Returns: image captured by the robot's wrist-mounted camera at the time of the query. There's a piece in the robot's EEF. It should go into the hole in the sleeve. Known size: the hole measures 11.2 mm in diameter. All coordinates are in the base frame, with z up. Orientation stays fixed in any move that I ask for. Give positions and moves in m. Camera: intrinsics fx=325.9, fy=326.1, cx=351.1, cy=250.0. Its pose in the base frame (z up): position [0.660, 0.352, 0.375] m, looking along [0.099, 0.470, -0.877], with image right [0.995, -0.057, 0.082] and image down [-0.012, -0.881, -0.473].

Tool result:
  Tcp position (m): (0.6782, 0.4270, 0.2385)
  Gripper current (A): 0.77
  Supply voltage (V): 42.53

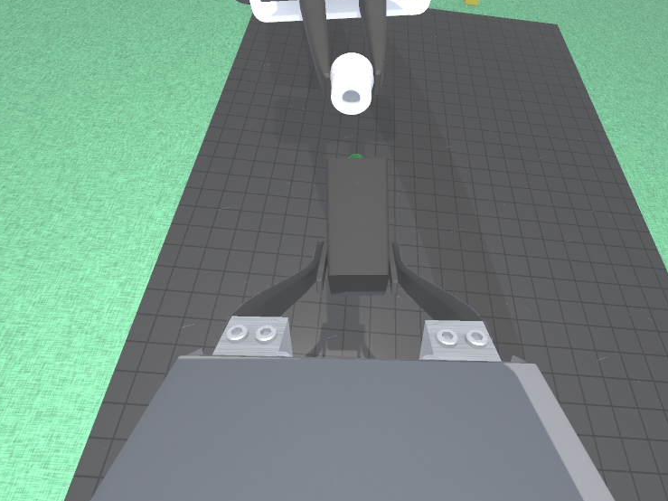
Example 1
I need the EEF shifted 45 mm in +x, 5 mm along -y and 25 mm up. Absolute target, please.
(0.7232, 0.4220, 0.2635)
